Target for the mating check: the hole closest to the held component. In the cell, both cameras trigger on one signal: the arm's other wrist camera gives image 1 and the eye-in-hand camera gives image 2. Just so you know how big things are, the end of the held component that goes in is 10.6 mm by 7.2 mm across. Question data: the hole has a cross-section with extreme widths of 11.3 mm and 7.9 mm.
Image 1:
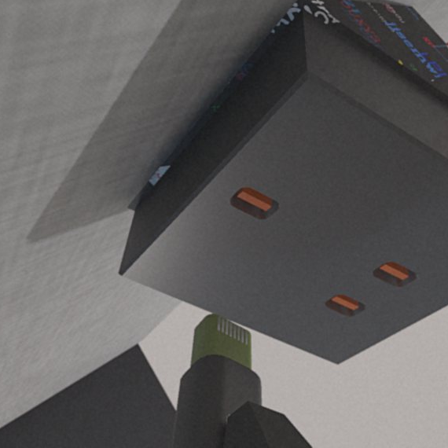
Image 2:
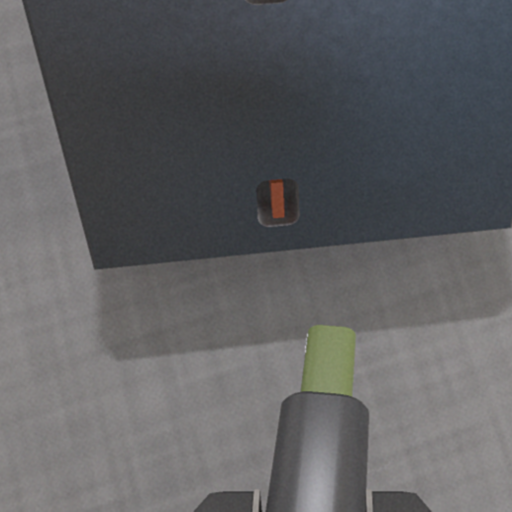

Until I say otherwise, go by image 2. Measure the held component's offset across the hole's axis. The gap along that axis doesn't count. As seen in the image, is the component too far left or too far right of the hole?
Too far right
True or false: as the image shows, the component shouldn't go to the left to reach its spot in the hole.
False
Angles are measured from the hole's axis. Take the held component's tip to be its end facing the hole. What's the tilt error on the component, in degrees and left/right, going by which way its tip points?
14° right
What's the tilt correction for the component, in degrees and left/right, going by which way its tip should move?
14° left
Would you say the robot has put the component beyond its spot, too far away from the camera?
Yes
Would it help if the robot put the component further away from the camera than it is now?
No
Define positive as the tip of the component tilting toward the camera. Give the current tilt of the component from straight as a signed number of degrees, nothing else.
5
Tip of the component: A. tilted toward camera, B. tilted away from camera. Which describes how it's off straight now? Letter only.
A
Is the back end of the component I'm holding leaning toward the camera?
No.
